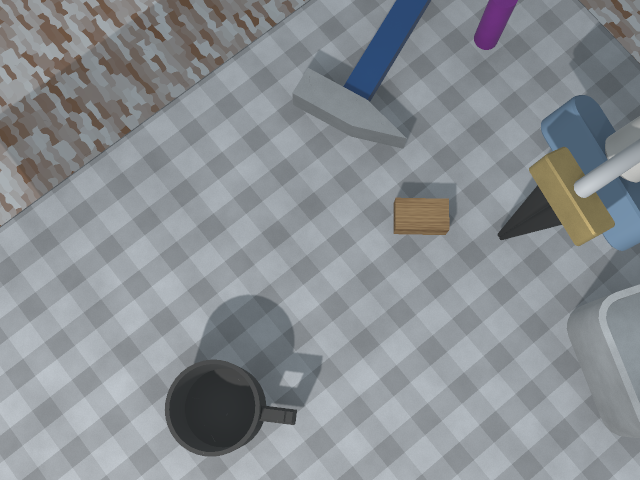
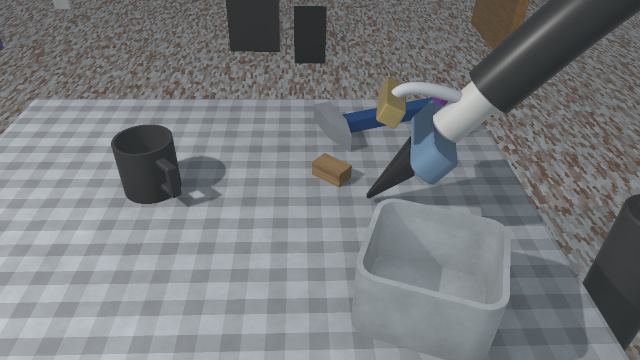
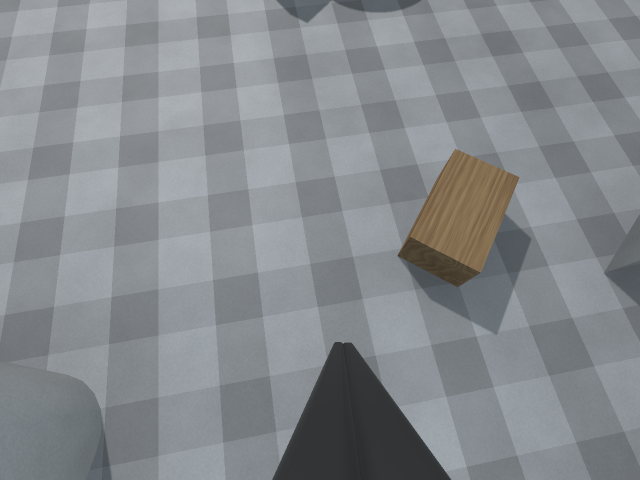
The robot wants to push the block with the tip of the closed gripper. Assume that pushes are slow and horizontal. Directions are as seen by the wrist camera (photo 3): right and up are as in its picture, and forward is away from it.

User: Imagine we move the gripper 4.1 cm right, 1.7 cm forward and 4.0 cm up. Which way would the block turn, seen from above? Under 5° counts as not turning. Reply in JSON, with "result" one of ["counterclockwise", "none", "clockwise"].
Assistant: {"result": "none"}
